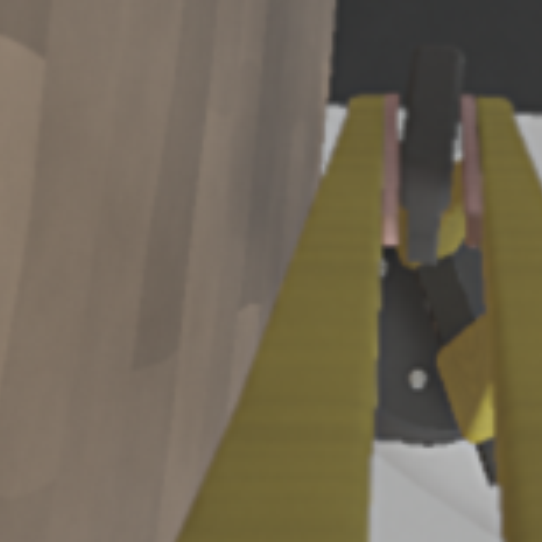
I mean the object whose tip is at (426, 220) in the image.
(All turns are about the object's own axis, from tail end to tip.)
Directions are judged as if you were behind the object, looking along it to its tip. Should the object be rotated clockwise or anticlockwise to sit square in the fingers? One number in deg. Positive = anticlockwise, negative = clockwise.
7
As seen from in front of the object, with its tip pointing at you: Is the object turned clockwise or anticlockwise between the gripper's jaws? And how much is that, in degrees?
7° anticlockwise
